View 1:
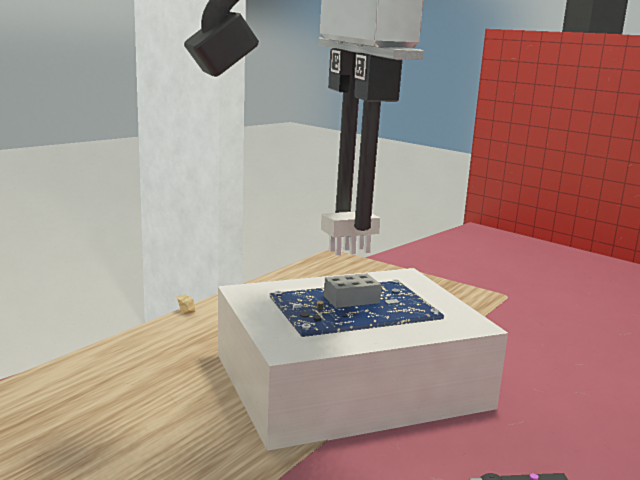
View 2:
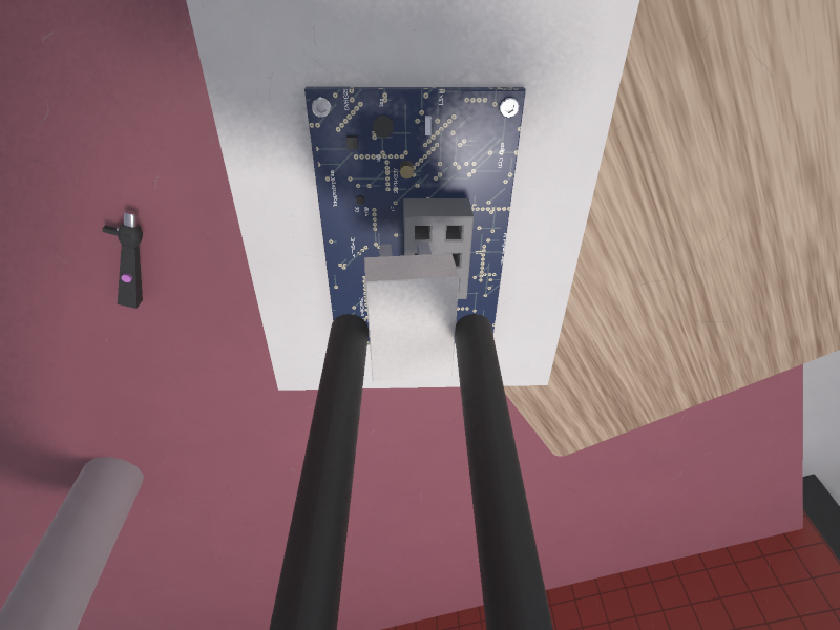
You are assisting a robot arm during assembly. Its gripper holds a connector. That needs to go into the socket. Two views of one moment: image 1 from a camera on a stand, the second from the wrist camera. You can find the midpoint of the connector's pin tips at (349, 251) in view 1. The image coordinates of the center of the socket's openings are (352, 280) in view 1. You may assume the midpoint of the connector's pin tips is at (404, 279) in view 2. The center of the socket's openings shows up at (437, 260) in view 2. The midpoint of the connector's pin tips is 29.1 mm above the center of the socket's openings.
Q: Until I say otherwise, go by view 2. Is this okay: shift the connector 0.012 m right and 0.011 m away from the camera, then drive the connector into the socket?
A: No. Tilt the connector's rear end 4° left, pivoting on its leading end. Then make that move, and guide it straight in.
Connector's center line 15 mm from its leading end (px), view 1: (350, 232)
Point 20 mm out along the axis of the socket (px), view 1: (354, 256)
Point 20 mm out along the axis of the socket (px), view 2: (440, 289)
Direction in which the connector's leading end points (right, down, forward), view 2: [-0.11, -0.61, 0.79]
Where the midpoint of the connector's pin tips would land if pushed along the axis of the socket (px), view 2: (403, 237)
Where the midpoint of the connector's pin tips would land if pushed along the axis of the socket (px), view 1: (347, 287)
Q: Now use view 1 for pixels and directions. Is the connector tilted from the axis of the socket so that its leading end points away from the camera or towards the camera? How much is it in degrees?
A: 4° towards
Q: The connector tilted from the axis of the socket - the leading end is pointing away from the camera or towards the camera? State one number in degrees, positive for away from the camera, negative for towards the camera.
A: -4
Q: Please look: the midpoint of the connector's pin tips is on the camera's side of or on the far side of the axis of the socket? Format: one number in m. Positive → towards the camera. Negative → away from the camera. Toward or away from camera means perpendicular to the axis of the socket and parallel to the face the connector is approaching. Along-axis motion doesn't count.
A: 0.016
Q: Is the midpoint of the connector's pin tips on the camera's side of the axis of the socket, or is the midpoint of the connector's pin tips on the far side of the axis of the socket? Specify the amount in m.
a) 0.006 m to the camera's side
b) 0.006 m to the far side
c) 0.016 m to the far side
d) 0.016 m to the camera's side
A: d
